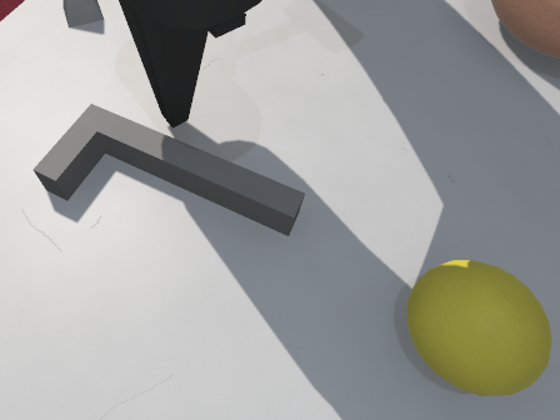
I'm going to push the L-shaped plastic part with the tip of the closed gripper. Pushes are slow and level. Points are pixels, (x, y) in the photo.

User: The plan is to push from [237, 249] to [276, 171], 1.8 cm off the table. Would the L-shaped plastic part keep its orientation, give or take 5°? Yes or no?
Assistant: No
